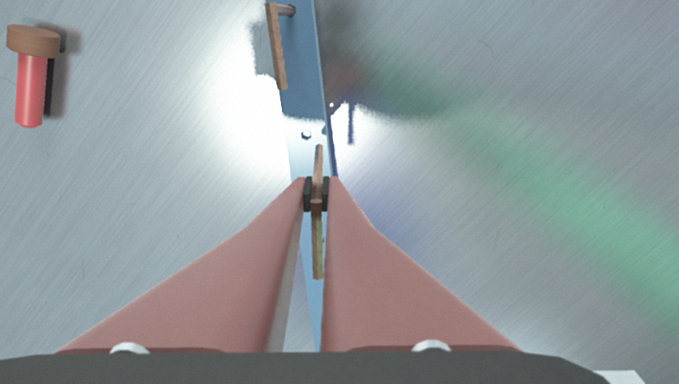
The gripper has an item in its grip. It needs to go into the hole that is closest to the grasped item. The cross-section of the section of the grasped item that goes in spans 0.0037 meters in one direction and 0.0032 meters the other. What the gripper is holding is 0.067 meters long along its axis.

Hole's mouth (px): (306, 135)
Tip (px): (319, 147)
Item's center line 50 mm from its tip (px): (317, 188)
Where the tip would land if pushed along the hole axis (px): (320, 137)
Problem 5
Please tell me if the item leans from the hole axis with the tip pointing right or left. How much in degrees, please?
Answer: Left, 1 degree
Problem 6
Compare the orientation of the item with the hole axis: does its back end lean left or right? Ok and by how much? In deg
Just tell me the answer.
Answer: Right, 1 degree
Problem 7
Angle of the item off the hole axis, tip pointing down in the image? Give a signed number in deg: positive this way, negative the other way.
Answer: 0
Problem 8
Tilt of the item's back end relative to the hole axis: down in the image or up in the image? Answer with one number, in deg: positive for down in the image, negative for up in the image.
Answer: 0
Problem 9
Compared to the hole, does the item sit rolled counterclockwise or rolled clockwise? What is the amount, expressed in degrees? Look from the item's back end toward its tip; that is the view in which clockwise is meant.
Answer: Hard to tell from this view: probably between 11 degrees clockwise and 18 degrees counterclockwise. I'd look again from closer, or from another side.
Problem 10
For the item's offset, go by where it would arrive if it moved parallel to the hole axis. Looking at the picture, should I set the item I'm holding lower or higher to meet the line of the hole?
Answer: higher
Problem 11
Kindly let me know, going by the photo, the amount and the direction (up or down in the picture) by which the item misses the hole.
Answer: Down, 1 mm
